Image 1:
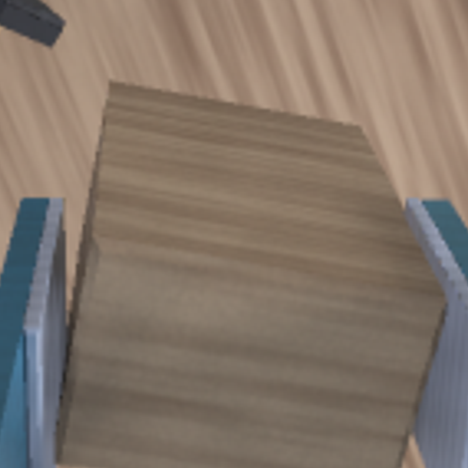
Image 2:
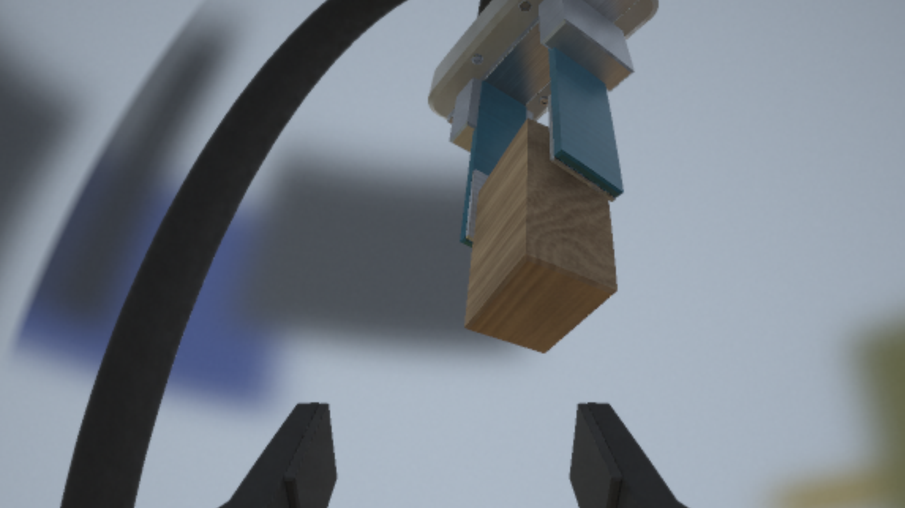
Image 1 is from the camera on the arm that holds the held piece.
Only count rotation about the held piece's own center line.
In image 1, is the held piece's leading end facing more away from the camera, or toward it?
away
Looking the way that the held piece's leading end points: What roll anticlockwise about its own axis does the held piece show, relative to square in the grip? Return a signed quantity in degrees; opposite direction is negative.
-10
